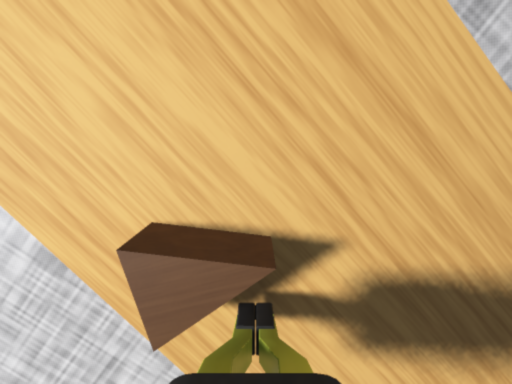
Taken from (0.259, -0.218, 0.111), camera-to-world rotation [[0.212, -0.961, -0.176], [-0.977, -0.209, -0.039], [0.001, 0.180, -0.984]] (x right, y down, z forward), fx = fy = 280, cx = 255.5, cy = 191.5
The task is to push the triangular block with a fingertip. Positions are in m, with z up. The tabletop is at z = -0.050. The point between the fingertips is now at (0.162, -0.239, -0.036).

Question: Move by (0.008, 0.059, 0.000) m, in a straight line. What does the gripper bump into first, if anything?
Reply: The triangular block
